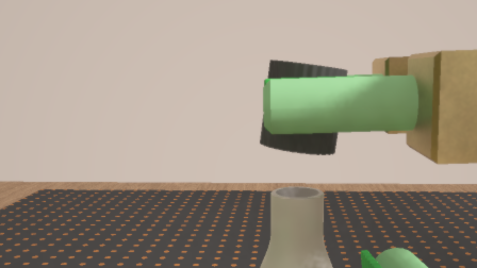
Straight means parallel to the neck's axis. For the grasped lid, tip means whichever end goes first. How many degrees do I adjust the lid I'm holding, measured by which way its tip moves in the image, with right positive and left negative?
7°
